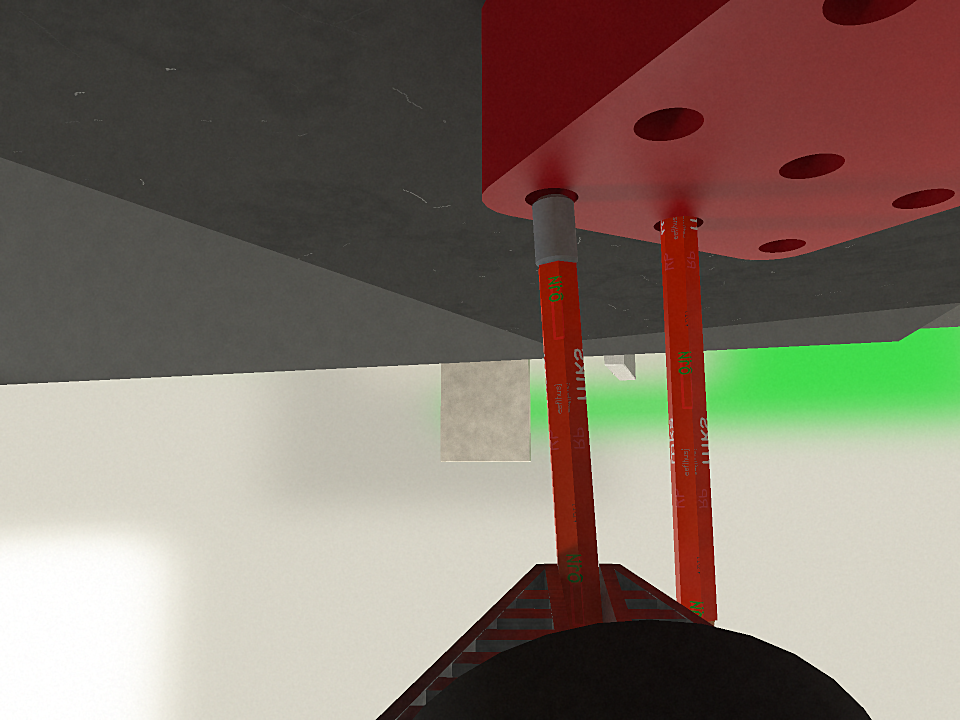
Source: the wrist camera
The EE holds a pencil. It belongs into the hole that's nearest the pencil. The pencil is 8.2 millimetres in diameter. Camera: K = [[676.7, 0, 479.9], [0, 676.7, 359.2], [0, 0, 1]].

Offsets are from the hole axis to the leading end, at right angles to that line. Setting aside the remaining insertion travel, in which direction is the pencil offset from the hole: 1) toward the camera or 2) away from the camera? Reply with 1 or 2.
1
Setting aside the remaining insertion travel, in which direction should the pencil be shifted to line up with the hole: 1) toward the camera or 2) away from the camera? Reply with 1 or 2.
2
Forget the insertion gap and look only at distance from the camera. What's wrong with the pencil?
Too close to the camera.
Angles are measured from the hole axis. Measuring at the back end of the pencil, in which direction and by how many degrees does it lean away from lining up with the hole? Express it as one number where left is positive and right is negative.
-3°
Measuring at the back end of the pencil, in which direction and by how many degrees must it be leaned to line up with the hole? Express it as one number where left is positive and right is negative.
+3°
